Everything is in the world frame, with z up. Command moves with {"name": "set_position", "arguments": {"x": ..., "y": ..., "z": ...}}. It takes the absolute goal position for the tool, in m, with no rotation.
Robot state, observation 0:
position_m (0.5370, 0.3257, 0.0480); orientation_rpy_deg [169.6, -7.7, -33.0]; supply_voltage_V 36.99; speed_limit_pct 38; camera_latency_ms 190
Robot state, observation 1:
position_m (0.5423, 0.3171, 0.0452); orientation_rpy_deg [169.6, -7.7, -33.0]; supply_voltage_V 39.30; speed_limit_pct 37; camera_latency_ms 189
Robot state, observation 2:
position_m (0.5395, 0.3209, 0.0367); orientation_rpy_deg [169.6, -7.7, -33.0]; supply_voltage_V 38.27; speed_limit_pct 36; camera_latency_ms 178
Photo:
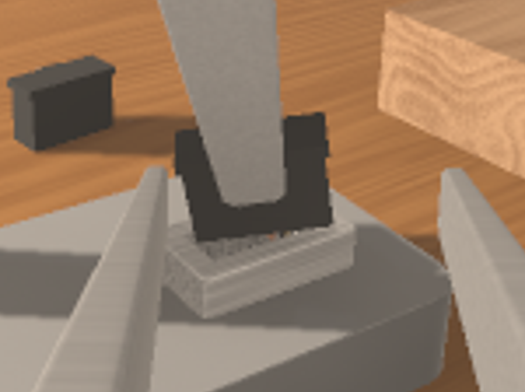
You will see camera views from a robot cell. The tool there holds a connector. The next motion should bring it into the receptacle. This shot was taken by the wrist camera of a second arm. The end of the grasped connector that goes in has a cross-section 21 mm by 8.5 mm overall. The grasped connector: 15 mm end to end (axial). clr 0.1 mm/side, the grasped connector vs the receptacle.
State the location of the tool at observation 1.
(0.5423, 0.3171, 0.0452)
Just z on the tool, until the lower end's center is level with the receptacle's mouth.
{"name": "set_position", "arguments": {"x": 0.5395, "y": 0.3209, "z": 0.0326}}
